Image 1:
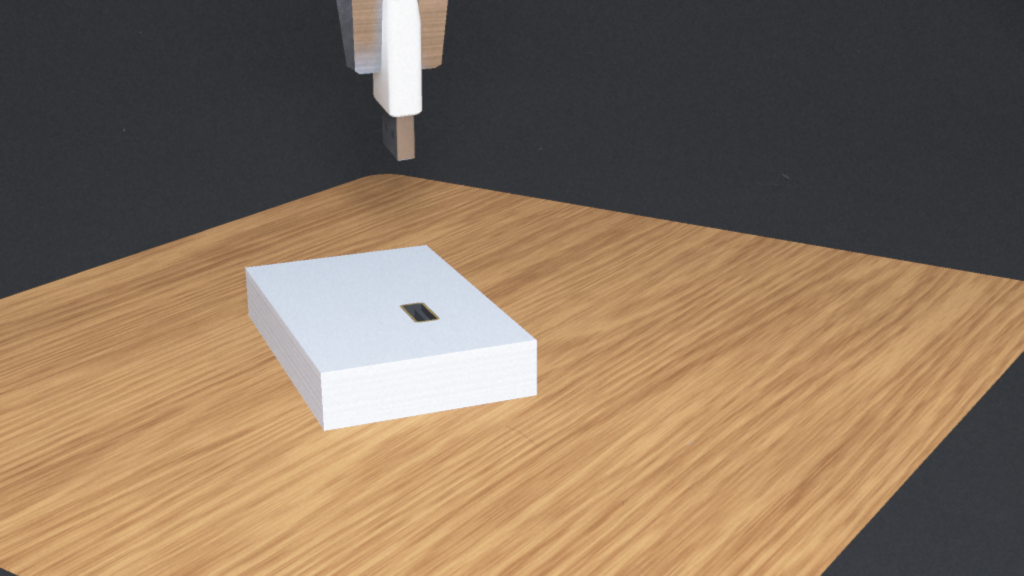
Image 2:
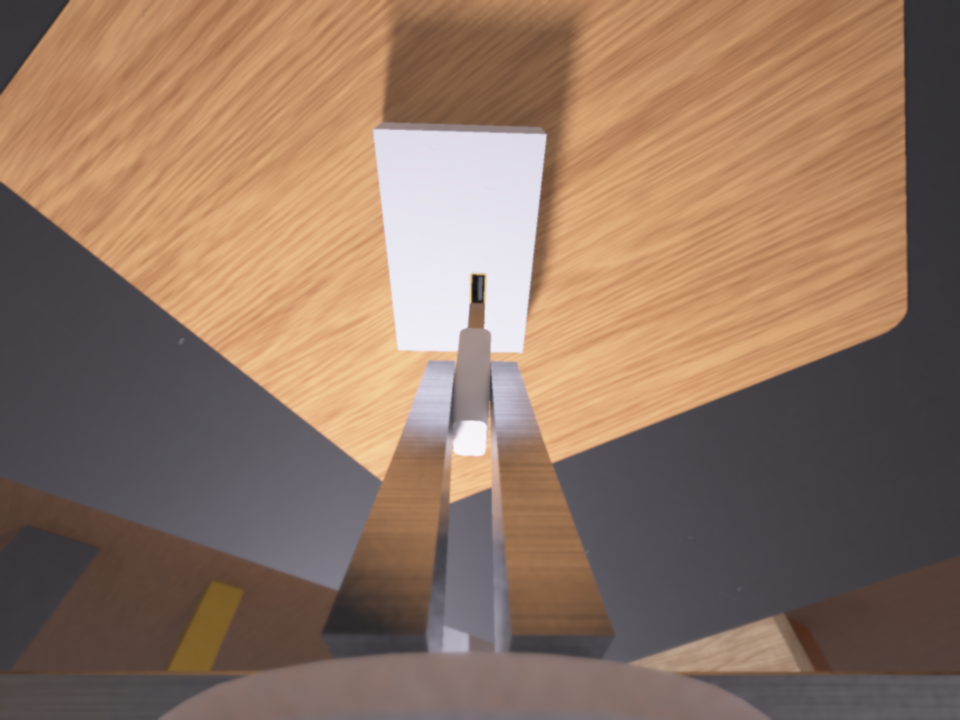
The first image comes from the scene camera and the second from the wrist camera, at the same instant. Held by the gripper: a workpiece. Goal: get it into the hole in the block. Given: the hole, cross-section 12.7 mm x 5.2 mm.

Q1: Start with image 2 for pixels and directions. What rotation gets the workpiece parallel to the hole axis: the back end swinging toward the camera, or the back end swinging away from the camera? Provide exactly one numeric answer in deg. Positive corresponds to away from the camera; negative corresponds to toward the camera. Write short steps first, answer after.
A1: If it were straight, the workpiece would be seen about 32° from end-on
It's seen about 41° from end-on
Its back end leans 41 - 32 = 9° away from the camera, so its tip points toward the camera
So: -9
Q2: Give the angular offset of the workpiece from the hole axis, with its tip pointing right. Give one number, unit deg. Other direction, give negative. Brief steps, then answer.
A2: Tip at [477, 319]
30 mm back along its center line: [471, 402]
If it were straight, that would be at [477, 387]
The difference has a component of 5.3 px left
At about 4.28 px/mm, that's 5.3 / 4.28 = 1.2 mm
Its back end leans asin(1.2 / 30) = 2° that way, so its tip points right
So: 2
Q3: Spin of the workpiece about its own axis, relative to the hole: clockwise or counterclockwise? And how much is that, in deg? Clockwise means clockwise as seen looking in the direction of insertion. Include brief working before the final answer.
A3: Across its tip, its midline runs from [469, 318] to [484, 319]
Matched to the hole, that would run from [469, 318] to [484, 319]
So it's rolled about 0°
So: 0 degrees
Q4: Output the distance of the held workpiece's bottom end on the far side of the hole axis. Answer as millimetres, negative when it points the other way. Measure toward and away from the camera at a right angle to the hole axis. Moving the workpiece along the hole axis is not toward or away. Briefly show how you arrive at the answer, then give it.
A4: Image 2: tip at [477, 319], hole at [477, 289]
Image 1: tip at [398, 150], hole at [419, 312]
Let g be the gap along the axis, d the offset away from image 2's camera, and s the offset to the right in image 2
s ≈ -0.3 mm
In image 2 it looks 8.4 mm out along the axis: 0.46 g + 0.89 d = 8.4
In image 1 it looks 40.0 mm out along the axis: 0.94 g - 0.32 d + 0.11 s = 40.0
Solving: g = 38.9 mm, d = -10.7 mm
So: -10.7
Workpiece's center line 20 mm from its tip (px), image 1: [396, 73]
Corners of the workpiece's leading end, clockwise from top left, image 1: [382, 142], [399, 140], [415, 158], [397, 161]
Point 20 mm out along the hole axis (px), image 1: [416, 235]
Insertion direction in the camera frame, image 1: [0.01, 0.94, 0.33]
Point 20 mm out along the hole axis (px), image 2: [478, 317]
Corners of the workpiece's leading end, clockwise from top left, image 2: [469, 302], [485, 303], [484, 334], [469, 334]
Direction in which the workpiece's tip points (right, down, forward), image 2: [0.04, -0.73, 0.69]
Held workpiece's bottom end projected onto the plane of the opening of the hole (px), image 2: [477, 262]
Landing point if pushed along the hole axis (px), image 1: [404, 299]
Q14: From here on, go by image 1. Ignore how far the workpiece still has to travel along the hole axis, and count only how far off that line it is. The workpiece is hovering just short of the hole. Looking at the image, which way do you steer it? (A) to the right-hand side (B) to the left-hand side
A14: A
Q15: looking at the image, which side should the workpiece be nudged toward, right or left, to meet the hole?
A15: right
